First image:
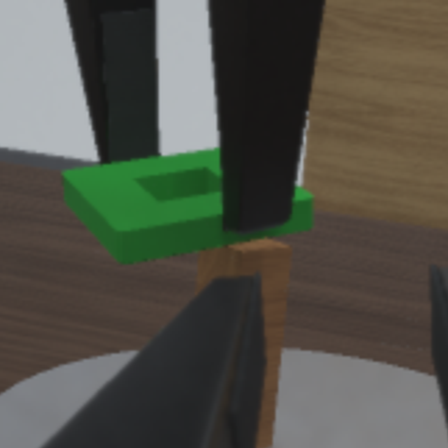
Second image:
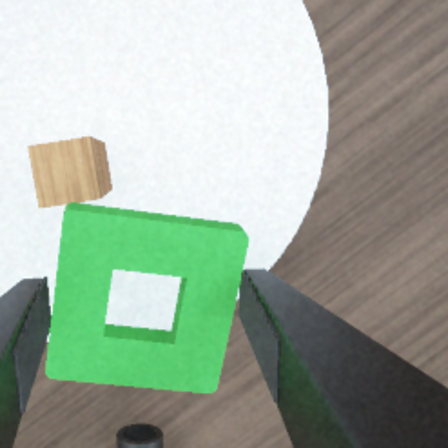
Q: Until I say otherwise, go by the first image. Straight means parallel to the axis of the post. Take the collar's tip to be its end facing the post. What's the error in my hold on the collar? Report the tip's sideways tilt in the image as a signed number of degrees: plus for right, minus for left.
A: 7.0°
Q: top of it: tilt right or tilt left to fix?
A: right
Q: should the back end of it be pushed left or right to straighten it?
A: right
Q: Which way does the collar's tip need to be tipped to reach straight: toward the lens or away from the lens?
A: Toward the lens, by 9.8°.
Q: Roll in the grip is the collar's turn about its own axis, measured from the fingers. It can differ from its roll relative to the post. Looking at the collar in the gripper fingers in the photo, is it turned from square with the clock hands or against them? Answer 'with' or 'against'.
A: with
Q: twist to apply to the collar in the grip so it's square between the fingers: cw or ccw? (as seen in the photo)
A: ccw
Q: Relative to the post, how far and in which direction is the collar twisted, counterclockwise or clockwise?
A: It's twisted 17.2° clockwise.
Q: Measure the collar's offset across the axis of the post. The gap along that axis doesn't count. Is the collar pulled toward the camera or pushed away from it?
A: pulled
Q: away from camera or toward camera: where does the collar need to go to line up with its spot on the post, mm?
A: away from camera, 33.5 mm
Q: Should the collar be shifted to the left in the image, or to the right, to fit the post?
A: It should be shifted to the right.
